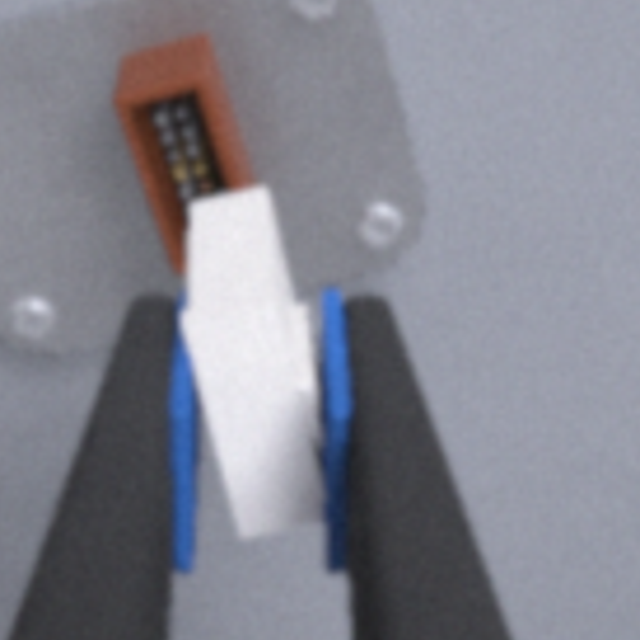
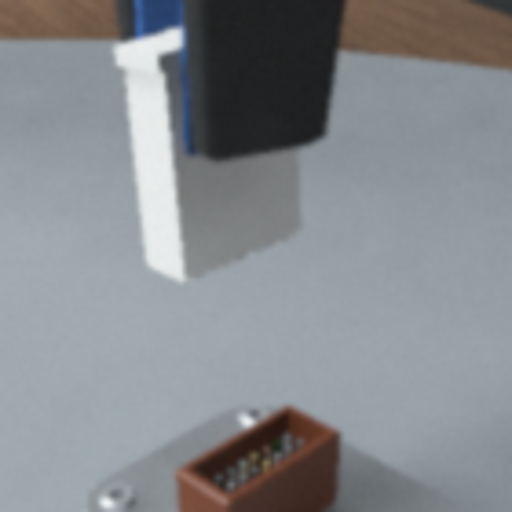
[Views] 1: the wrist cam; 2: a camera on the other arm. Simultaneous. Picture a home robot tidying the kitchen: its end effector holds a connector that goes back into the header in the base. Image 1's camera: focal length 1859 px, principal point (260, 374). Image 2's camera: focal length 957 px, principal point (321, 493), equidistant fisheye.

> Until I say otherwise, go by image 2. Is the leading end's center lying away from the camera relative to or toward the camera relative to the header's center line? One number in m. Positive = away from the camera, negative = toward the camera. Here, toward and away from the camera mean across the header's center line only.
0.005

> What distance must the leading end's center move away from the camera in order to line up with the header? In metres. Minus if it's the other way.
-0.005

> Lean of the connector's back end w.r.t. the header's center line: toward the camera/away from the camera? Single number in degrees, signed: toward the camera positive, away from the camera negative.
0

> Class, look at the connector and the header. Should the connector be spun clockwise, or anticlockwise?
anticlockwise

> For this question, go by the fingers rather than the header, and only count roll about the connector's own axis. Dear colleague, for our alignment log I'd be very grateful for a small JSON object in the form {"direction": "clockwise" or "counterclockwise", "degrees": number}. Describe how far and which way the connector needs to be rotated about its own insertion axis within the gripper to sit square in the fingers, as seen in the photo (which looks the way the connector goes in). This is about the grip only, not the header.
{"direction": "clockwise", "degrees": 13}
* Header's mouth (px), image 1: (189, 178)
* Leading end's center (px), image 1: (251, 284)
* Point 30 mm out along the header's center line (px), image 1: (178, 329)
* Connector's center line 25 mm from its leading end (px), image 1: (258, 424)
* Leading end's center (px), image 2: (226, 249)
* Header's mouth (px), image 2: (260, 449)
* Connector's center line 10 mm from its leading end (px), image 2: (220, 166)
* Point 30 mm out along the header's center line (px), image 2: (262, 218)
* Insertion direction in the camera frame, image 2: [-0.04, 0.78, 0.63]
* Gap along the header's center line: 0.024 m
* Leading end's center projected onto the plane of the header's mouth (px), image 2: (229, 427)
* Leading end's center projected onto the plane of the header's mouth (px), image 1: (251, 168)
